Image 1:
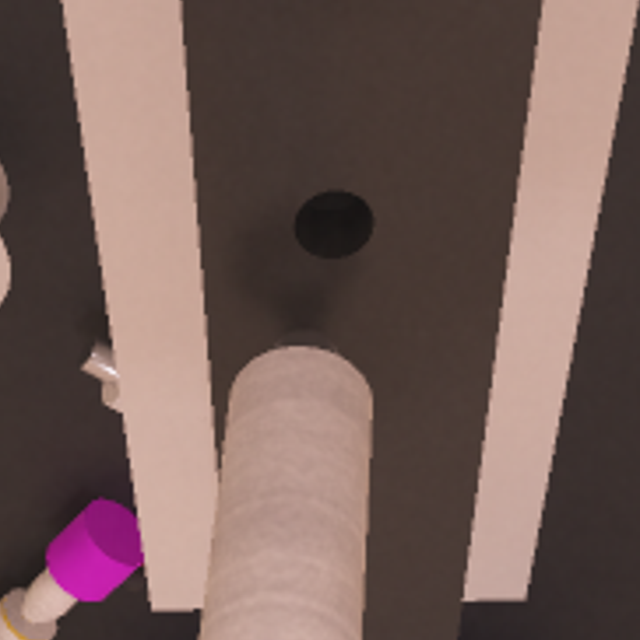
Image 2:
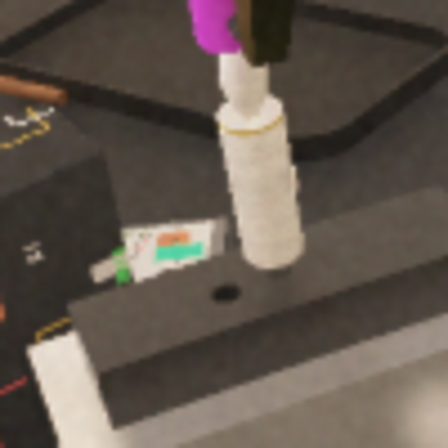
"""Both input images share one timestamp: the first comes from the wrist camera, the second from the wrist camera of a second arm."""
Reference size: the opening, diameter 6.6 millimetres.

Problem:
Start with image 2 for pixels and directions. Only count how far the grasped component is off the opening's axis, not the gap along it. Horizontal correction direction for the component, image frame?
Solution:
left
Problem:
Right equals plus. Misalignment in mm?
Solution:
11.3 mm
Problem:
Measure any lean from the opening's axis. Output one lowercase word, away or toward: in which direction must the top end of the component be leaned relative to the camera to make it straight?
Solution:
away
